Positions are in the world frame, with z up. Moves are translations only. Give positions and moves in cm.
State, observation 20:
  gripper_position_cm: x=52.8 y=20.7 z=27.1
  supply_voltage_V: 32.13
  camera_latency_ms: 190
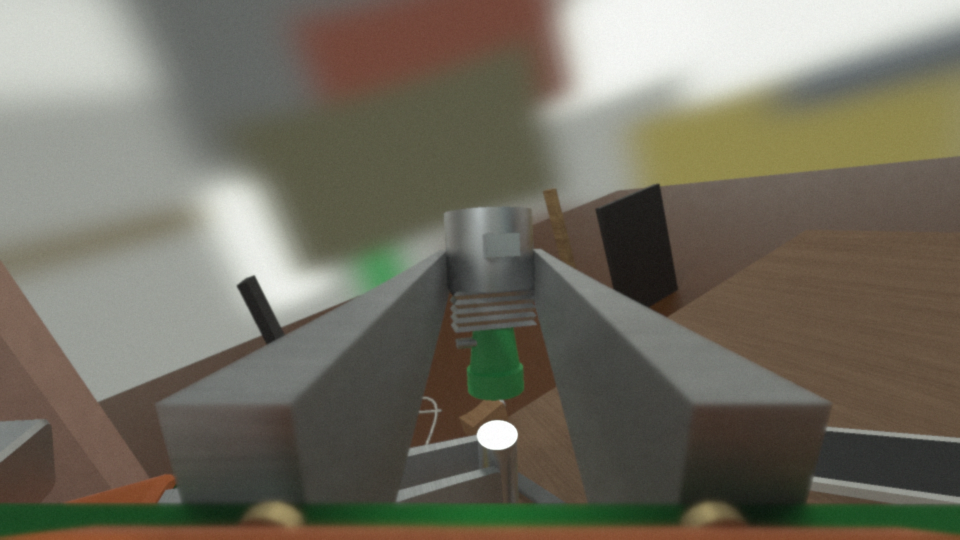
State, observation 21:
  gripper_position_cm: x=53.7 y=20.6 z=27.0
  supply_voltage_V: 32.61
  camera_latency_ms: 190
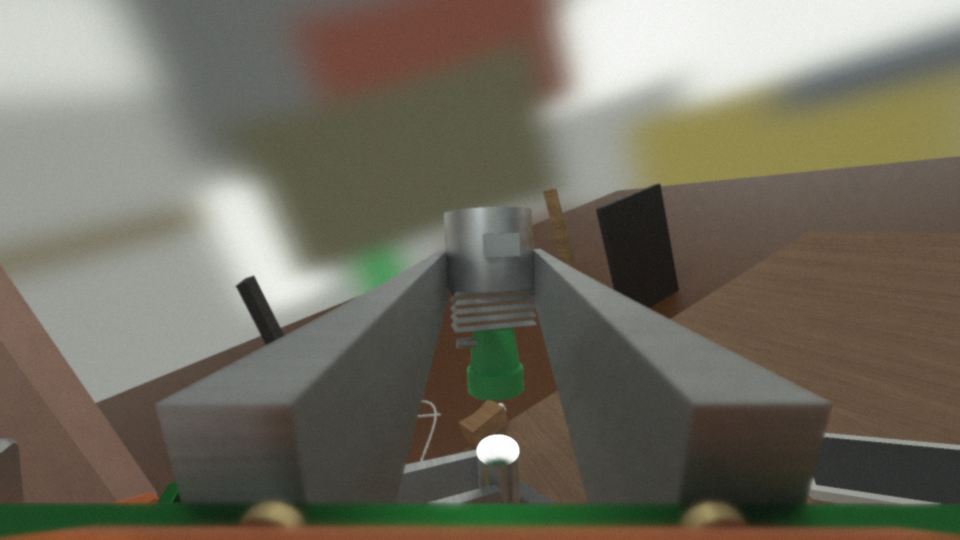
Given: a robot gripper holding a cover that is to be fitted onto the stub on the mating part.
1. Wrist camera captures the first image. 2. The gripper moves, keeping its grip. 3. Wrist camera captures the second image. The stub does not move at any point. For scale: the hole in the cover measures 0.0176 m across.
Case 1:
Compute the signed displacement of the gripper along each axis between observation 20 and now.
x=0.9 y=-0.1 z=-0.1
